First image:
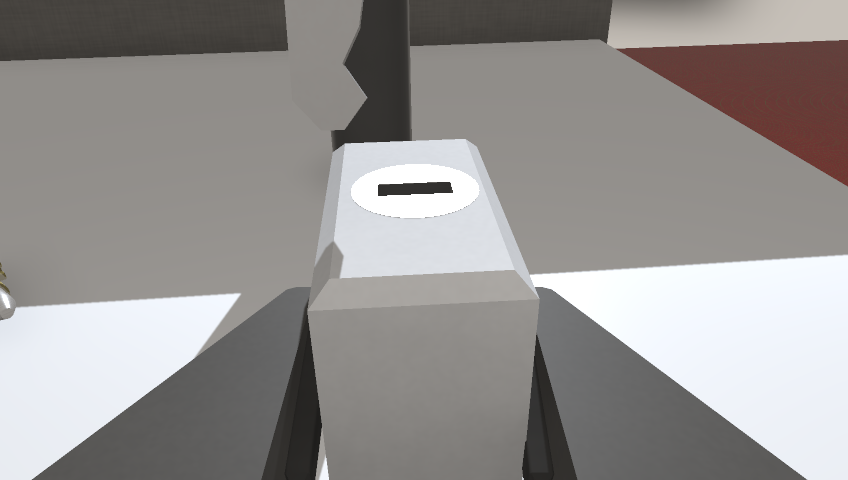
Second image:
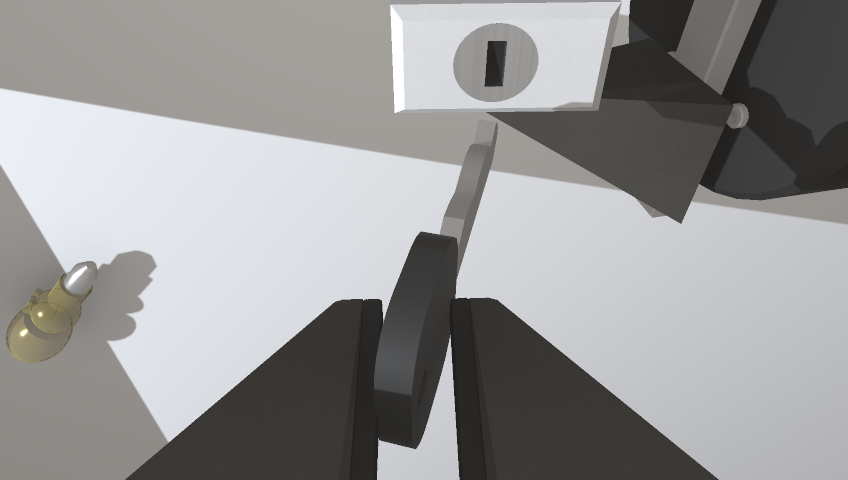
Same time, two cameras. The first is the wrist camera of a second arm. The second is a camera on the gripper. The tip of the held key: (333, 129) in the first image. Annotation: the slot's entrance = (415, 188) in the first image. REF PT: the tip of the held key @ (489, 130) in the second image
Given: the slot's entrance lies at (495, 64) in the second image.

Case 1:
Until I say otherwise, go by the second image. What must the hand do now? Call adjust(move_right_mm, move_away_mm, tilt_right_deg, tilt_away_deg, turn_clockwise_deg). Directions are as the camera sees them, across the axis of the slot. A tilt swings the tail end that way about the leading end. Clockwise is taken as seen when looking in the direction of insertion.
adjust(3.0, -7.6, 15, 4, 0)
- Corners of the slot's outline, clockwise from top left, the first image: (377, 184), (450, 181), (453, 193), (377, 196)
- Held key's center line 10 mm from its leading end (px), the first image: (327, 25)
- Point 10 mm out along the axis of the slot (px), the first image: (412, 95)
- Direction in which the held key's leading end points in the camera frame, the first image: [0.03, 0.97, 0.24]
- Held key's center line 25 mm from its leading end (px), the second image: (455, 230)
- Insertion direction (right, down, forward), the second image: [-0.01, -0.68, 0.73]
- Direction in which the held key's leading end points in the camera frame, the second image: [0.26, -0.65, 0.71]
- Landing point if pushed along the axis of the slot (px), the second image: (485, 108)
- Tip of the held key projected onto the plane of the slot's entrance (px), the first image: (339, 188)
